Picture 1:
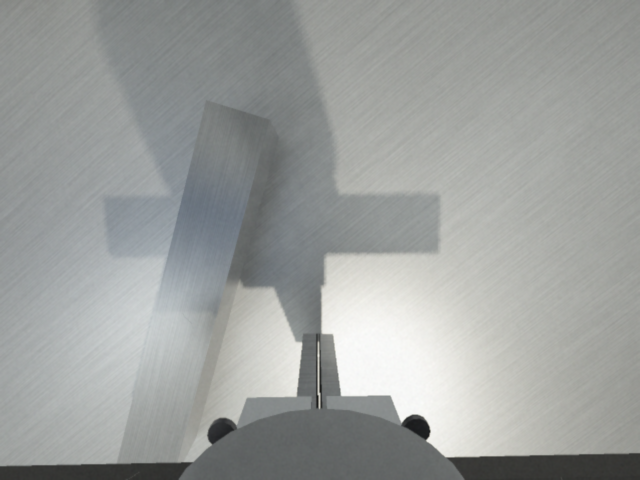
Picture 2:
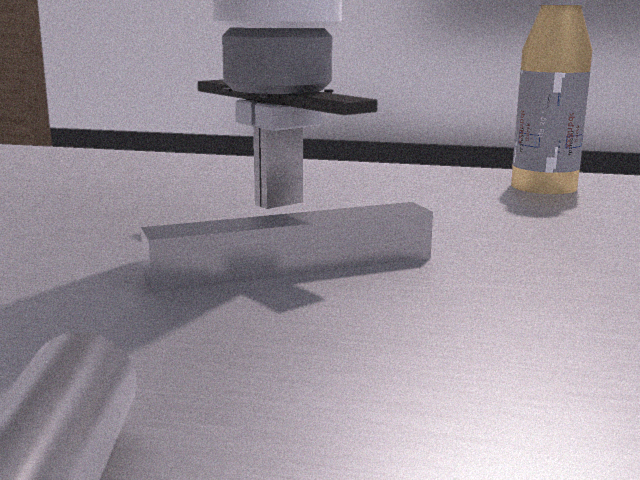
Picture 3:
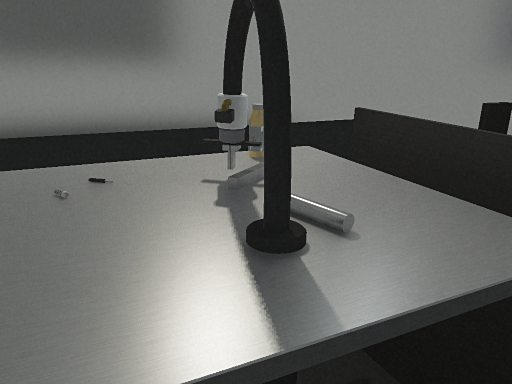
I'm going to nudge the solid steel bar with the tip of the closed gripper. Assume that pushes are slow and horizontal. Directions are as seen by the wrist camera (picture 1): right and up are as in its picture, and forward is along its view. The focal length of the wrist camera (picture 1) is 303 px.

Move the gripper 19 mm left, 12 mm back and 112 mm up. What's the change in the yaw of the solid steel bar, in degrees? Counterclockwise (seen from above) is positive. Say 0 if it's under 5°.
0

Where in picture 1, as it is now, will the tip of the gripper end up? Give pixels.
(263, 49)

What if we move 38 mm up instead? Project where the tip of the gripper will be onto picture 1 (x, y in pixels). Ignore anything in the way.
(318, 263)

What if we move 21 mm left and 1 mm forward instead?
(263, 360)
